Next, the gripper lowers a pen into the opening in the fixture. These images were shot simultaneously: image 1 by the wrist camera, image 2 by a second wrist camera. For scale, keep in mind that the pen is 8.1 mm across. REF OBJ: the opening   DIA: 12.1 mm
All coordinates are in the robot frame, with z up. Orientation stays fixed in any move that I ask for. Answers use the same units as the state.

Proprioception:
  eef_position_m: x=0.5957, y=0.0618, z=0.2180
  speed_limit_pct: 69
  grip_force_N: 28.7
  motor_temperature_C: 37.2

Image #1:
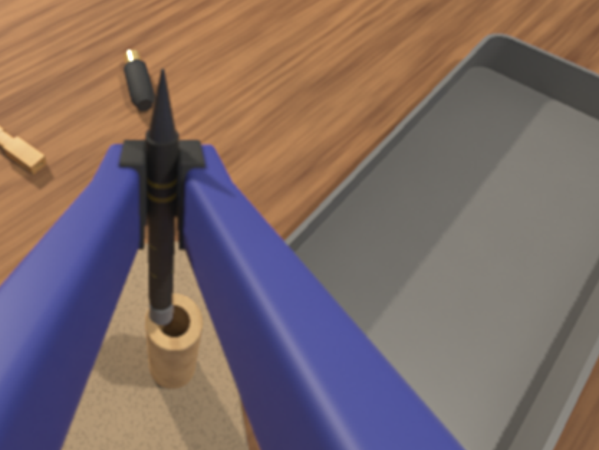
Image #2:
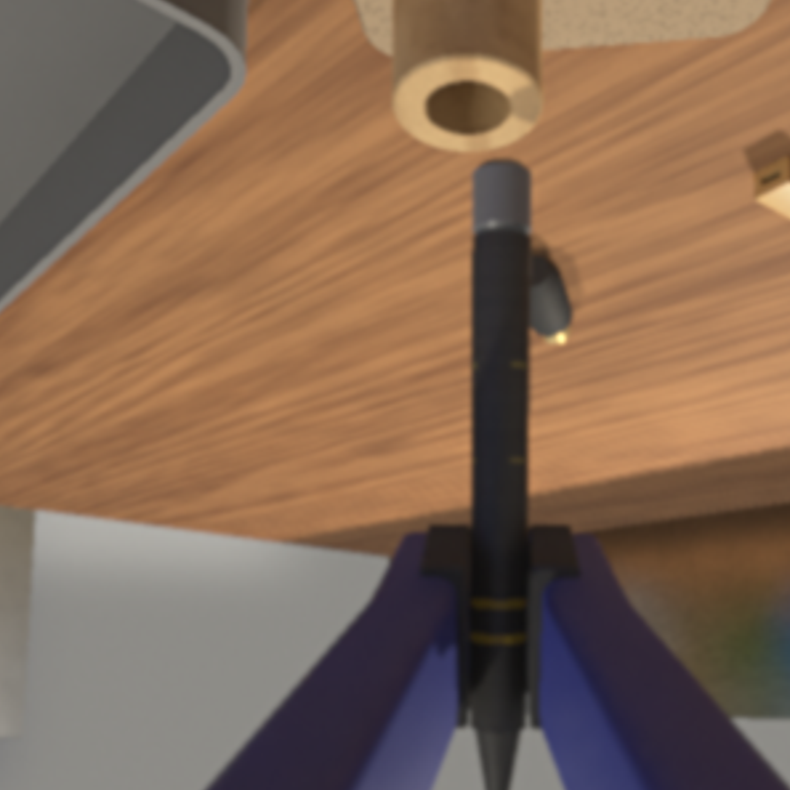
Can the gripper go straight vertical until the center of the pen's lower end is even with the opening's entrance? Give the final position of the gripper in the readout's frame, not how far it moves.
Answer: x=0.5957, y=0.0618, z=0.2085
